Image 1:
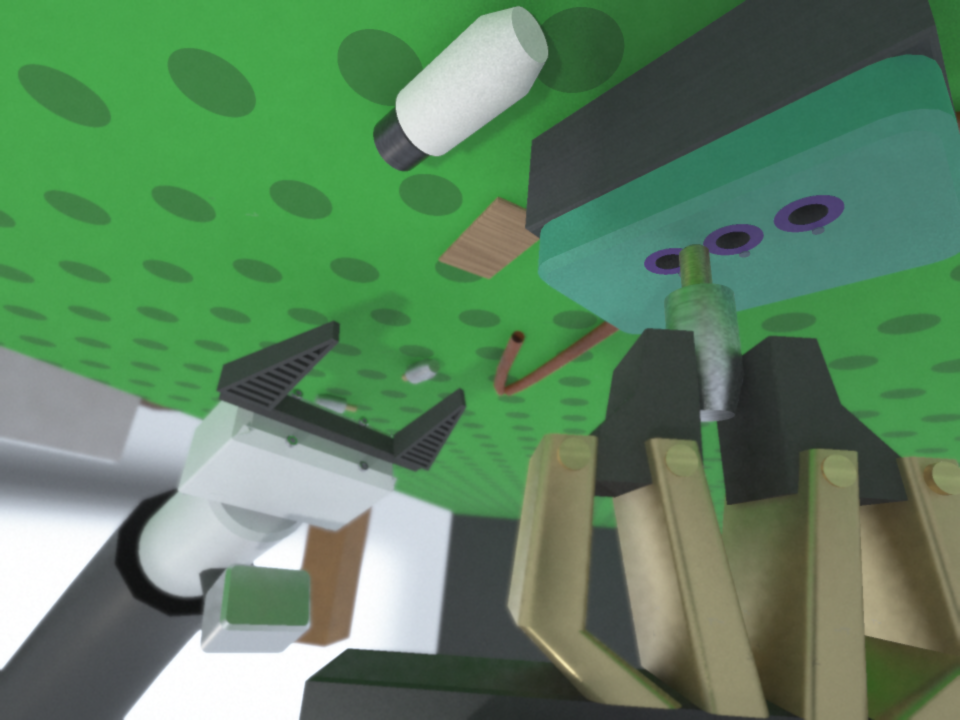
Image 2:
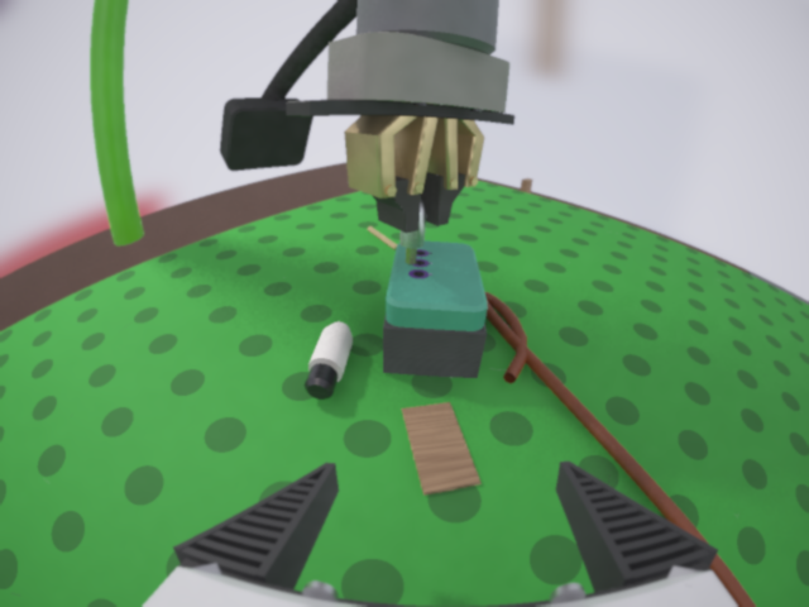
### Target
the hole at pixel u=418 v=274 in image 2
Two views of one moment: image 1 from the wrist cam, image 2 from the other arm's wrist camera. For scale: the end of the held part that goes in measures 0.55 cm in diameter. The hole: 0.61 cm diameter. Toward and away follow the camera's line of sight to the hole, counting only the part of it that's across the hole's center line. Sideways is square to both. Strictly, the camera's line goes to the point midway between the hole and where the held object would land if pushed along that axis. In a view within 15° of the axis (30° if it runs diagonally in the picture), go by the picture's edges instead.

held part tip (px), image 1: (693, 249)
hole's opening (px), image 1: (670, 261)
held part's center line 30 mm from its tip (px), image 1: (707, 395)
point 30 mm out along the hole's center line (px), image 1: (675, 396)
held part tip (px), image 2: (410, 263)
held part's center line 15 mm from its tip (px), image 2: (412, 236)
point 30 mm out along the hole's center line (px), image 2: (422, 217)
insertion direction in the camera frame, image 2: [-0.03, 0.85, 0.53]
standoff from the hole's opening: 2.1 mm
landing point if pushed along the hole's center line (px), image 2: (410, 267)
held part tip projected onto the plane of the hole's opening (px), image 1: (692, 240)

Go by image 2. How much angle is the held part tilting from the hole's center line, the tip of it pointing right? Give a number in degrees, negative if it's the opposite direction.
-1

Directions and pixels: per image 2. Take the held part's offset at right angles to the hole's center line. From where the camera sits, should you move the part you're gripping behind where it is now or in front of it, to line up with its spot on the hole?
In front

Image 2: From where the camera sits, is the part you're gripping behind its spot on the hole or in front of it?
Behind

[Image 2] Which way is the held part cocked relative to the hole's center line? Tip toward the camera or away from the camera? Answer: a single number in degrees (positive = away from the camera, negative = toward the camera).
-1
